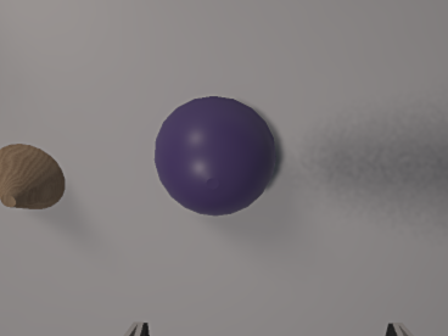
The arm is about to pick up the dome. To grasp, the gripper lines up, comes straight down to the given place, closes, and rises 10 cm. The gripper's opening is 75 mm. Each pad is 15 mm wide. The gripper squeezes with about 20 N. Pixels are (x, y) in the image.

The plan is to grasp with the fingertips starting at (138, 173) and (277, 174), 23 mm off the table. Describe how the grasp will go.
It slips out of the fingers as they lift.
